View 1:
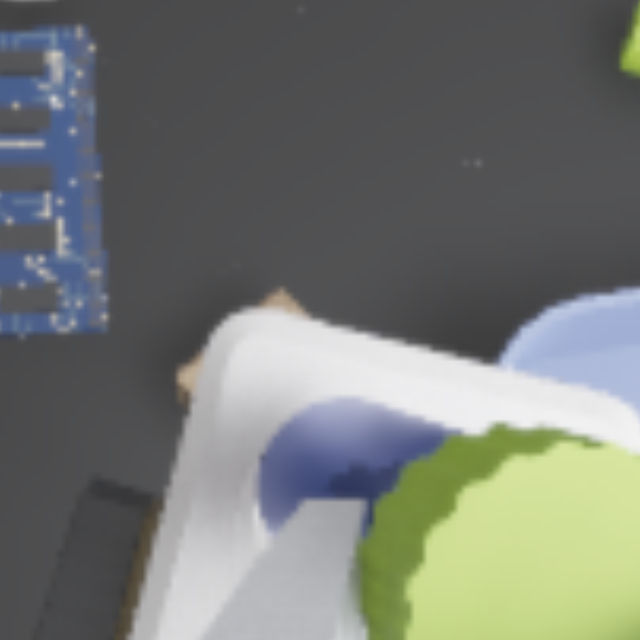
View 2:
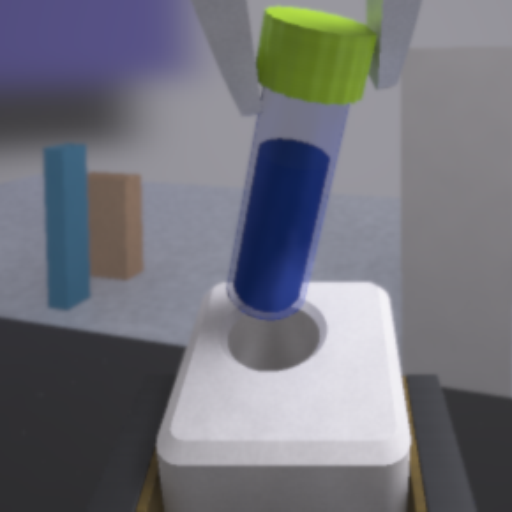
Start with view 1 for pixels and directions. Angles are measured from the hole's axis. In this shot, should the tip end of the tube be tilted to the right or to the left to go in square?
It should be tilted to the right.
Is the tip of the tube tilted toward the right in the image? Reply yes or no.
no
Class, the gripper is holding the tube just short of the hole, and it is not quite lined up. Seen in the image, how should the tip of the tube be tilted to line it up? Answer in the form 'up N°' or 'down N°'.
down 1.7°
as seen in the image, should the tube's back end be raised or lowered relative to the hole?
it should be raised.
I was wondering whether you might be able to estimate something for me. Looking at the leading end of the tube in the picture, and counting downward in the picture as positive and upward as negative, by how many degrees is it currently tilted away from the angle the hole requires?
-1.7°
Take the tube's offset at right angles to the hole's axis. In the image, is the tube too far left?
Yes
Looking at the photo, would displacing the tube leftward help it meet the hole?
No
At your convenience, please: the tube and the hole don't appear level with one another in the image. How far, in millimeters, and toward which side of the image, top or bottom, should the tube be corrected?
Toward the bottom, 4.2 mm
